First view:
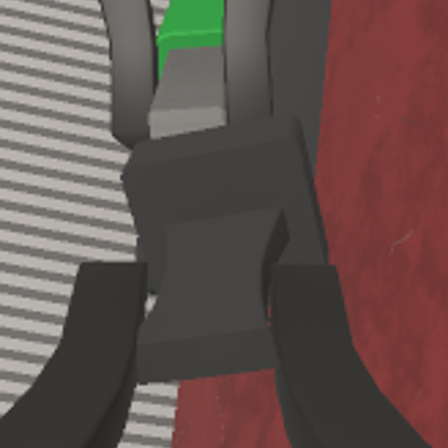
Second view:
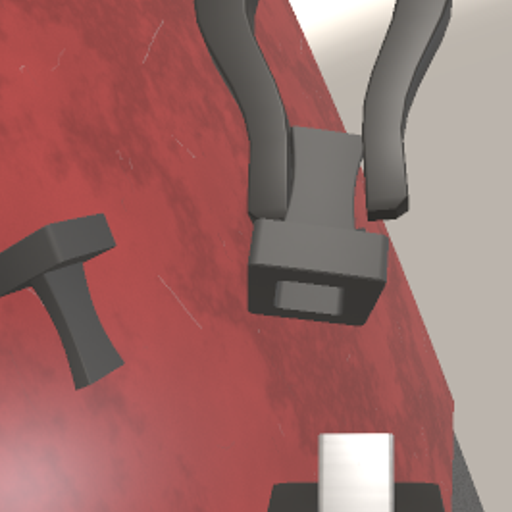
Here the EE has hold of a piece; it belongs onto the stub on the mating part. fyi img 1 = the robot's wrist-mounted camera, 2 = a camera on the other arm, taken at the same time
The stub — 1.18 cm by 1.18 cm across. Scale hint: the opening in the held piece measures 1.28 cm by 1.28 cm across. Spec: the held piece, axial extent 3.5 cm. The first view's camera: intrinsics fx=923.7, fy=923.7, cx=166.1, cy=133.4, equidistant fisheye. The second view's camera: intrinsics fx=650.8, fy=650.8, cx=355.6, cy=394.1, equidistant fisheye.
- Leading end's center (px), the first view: (233, 203)
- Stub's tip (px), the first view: (188, 143)
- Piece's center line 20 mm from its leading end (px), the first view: (216, 281)
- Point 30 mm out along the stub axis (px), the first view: (172, 229)
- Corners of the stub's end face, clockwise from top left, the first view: (147, 111), (222, 106), (227, 175), (155, 179)
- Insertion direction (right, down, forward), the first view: [0.09, -0.36, 0.93]
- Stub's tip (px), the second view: (356, 439)
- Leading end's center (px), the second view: (311, 298)
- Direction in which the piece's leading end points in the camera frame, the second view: [-0.07, 0.97, -0.24]
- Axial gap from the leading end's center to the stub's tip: 24.8 mm
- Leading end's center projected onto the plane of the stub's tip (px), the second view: (308, 438)
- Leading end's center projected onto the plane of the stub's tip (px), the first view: (236, 136)
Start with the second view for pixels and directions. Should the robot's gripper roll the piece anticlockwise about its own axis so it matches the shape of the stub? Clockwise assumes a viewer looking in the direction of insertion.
No
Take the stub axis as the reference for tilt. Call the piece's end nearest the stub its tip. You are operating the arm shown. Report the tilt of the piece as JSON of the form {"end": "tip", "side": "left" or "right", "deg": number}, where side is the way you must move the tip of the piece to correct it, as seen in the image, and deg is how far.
{"end": "tip", "side": "right", "deg": 4}
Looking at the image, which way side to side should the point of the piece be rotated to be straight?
Right
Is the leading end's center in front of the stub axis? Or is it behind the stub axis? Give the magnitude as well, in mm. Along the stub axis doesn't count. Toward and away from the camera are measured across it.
0.5 mm in front
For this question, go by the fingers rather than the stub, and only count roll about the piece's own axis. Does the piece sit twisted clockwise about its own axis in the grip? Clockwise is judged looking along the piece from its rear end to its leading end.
No
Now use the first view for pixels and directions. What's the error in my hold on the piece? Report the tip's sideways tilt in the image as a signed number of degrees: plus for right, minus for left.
4°
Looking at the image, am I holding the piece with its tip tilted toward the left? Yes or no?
No
